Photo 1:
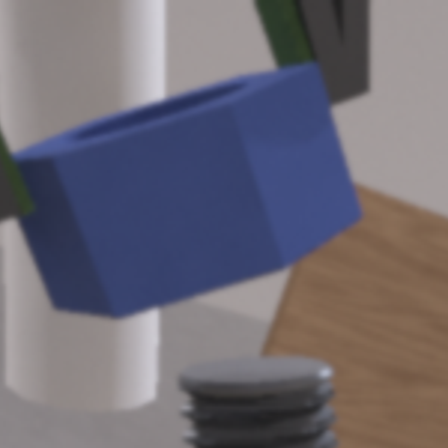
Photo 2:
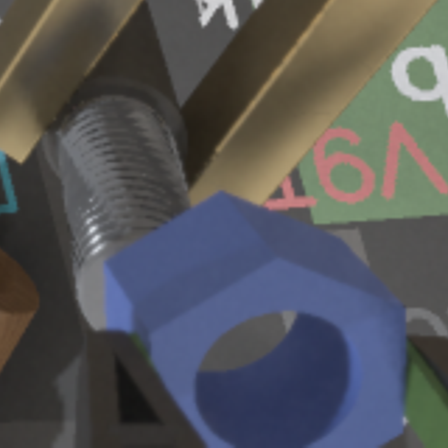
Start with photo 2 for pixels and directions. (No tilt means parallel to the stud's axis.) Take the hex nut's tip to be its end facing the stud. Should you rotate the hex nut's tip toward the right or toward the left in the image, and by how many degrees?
Toward the right, 14°
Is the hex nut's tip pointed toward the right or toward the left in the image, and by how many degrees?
Toward the left, 14°
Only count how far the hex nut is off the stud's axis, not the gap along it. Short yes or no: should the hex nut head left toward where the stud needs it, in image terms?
Yes
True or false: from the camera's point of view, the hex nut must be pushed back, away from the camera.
True
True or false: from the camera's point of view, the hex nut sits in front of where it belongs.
True
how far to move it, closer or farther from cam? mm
farther, 3.5 mm
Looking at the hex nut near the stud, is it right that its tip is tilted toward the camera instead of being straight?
Yes
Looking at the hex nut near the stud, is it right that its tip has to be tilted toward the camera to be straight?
No
